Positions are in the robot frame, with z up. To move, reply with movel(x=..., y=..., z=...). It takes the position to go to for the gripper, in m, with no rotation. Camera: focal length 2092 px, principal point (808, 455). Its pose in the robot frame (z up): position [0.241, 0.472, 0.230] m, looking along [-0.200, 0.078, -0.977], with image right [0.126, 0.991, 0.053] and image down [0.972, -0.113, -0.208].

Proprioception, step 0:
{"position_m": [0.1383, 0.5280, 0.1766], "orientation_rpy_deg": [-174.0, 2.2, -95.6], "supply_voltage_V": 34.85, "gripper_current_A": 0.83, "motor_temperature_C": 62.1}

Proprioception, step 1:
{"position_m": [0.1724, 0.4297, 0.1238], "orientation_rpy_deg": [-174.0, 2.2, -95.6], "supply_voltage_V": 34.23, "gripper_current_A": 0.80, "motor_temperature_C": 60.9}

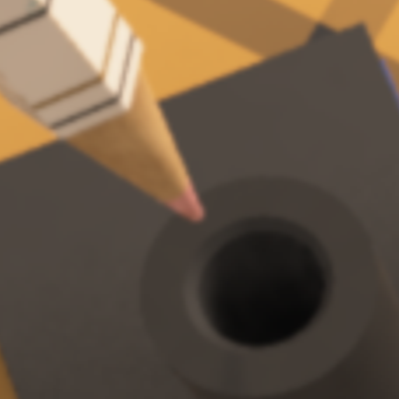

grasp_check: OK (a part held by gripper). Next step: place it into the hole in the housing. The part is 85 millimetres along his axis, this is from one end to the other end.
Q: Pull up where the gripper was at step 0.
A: [0.1383, 0.5280, 0.1766]
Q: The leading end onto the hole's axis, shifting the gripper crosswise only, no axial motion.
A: movel(x=0.1748, y=0.4323, z=0.1241)
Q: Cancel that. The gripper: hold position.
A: movel(x=0.1724, y=0.4297, z=0.1238)
